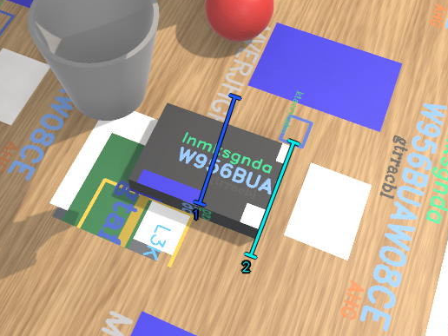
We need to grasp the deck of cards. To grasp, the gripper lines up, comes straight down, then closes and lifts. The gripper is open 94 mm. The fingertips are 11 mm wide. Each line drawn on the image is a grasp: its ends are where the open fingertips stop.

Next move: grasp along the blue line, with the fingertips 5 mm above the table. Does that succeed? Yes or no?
No
